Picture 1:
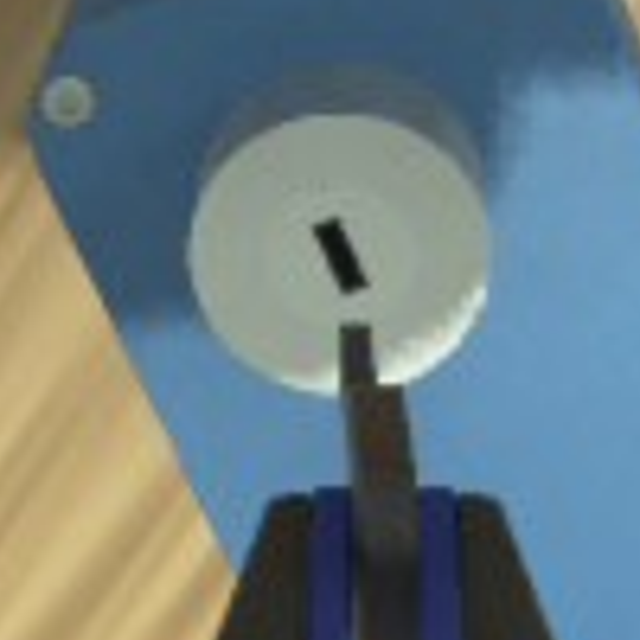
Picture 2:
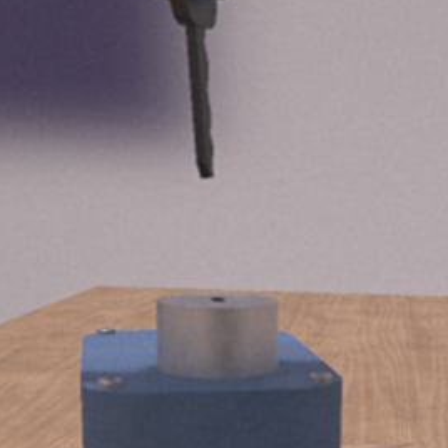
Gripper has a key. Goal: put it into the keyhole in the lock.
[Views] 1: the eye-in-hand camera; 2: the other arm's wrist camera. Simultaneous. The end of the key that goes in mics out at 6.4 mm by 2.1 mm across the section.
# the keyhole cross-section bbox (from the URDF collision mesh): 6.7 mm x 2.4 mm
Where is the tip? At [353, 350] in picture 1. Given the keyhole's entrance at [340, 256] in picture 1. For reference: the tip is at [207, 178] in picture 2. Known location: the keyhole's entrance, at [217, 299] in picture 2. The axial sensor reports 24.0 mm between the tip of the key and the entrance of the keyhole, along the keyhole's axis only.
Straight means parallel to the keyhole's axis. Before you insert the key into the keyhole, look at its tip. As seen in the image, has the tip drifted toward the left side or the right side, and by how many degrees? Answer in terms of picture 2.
The right side, 4 degrees
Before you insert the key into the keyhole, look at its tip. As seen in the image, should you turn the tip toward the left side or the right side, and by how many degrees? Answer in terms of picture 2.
The left side, 4 degrees
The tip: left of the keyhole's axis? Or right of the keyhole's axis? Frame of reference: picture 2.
Left
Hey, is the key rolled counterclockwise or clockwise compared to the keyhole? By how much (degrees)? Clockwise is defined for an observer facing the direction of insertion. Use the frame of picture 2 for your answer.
Clockwise, 23°
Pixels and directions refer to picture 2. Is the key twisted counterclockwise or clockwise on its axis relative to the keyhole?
Clockwise
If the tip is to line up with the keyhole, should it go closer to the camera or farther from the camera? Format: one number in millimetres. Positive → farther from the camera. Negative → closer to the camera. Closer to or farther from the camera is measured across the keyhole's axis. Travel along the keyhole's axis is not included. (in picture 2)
2
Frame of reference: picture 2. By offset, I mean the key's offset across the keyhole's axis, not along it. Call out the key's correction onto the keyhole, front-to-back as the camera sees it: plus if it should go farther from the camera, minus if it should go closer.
+2 mm
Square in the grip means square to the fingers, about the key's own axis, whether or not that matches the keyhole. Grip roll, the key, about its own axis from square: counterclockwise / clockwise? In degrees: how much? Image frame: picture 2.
0°
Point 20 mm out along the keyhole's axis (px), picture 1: [336, 356]
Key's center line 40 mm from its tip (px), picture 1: [383, 592]
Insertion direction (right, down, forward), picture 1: [0.00, -0.33, 0.94]
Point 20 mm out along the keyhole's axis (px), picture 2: [216, 199]
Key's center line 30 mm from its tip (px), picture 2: [194, 14]
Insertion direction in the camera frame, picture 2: [-0.03, 0.97, 0.23]
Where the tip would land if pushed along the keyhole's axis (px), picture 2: [208, 300]
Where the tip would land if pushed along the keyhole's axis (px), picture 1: [356, 230]
